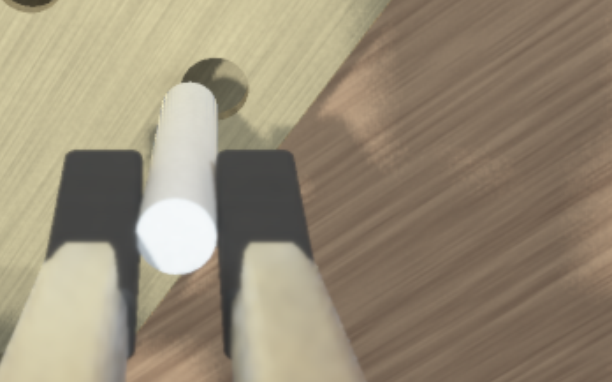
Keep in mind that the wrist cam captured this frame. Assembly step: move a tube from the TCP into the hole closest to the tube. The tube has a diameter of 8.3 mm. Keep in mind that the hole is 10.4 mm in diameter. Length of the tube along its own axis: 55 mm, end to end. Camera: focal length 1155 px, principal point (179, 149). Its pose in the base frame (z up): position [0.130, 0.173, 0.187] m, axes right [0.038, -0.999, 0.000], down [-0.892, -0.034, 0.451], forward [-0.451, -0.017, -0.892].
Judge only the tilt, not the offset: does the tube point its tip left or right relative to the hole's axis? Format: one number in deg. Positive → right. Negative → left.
1

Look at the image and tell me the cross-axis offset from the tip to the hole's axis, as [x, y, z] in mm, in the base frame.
[1.9, -3.7, 0.0]

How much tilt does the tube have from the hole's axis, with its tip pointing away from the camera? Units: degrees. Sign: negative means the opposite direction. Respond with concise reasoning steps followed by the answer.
If it were straight, the tube would be seen about 25° from end-on
It's seen about 14° from end-on
Its tail end leans 25 - 14 = 11° toward the camera, so its tip points away from the camera
Final answer: 11

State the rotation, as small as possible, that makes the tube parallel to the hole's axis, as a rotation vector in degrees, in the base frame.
[2, -10, 0]

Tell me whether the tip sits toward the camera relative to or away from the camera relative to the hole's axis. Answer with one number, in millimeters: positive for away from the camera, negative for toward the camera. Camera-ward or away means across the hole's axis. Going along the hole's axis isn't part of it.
1.6

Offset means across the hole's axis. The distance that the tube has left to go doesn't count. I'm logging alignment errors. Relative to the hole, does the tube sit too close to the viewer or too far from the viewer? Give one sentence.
It sits too far from the viewer.
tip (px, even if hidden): (189, 107)
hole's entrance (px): (214, 89)
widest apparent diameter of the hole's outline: 68 px
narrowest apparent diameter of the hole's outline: 62 px
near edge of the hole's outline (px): (213, 57)
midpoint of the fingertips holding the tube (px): (179, 179)
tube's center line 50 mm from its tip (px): (177, 221)
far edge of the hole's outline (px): (215, 120)
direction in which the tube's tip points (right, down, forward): [0.03, -0.28, 0.96]
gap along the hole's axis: 2.7 mm
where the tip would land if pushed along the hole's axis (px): (189, 100)
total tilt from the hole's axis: 11°
